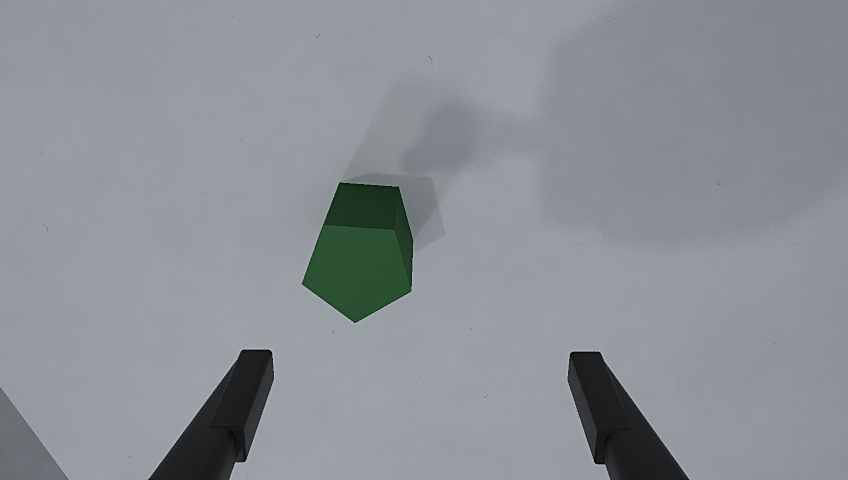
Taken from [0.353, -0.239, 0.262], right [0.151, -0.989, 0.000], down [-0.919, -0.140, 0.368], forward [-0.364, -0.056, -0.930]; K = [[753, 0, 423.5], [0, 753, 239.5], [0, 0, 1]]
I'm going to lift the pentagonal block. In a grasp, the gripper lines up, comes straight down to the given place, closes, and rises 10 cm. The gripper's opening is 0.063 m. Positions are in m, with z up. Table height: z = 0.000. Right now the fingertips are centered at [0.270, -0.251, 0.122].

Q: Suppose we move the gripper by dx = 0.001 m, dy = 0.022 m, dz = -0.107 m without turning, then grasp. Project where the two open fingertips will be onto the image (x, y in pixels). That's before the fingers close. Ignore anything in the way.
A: [268, 191] and [451, 192]

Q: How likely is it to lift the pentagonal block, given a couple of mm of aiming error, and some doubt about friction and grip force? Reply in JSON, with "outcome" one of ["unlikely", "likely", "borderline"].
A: {"outcome": "borderline"}
